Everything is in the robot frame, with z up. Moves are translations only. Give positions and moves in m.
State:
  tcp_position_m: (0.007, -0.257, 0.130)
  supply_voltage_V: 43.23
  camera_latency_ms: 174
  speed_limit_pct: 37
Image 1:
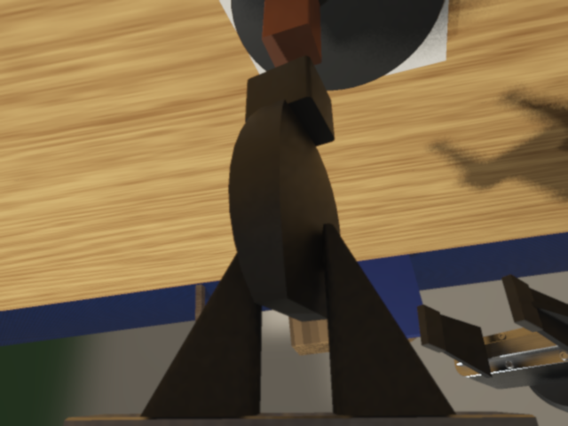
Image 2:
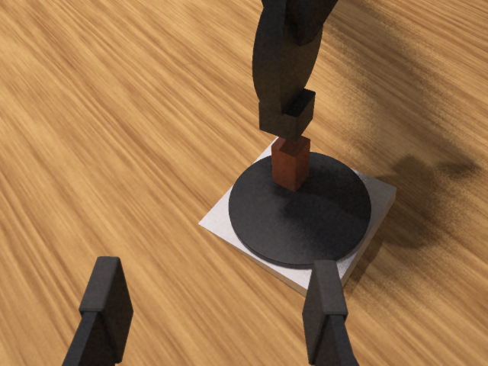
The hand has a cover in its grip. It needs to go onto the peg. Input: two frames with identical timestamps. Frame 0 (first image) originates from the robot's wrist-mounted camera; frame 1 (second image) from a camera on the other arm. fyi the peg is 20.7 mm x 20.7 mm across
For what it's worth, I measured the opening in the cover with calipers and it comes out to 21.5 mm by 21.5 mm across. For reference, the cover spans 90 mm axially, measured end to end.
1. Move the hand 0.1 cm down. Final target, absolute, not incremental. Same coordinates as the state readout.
(0.007, -0.257, 0.129)
